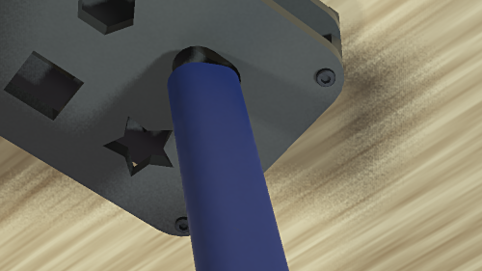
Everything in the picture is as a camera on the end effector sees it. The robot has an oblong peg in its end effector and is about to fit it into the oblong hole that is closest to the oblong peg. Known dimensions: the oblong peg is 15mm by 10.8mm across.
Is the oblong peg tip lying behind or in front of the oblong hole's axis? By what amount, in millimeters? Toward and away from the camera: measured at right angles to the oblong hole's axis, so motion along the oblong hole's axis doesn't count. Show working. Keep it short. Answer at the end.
Tip at (203, 82), oblong hole at (206, 74)
Gap along the axis ≈ 4.8 mm
Pushed straight in, it lands at (205, 70)
Its miss has a component of 3.7 px toward the viewer
Scale that way ≈ 4.05 px/mm
Offset = 3.7 / 4.05 = 0.9 mm
Answer: 0.9 mm in front

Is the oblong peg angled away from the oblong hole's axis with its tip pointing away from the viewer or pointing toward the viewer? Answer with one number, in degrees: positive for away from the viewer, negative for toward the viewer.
-6

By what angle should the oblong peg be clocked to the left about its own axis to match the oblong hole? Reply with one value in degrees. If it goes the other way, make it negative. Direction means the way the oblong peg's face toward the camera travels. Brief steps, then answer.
Across its tip, its midline runs from (170, 77) to (234, 86)
Matched to the oblong hole, that would run from (175, 69) to (229, 94)
So it's rolled about 19° to the left
Answer: -19

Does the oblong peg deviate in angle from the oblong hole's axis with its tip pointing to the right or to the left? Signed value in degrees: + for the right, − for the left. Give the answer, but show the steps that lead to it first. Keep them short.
Tip at (203, 82)
30 mm back along its center line: (226, 191)
If it were straight, that would be at (184, 173)
The difference has a component of 45.0 px to the right
At about 5.72 px/mm, that's 45.0 / 5.72 = 7.9 mm
Its back end leans asin(7.9 / 30) = 15° that way, so its tip points to the left
Answer: -15

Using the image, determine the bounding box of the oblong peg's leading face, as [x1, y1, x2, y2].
[169, 62, 235, 101]

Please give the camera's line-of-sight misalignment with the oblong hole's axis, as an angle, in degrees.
32

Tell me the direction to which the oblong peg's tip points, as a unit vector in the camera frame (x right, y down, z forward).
[-0.23, -0.57, 0.79]
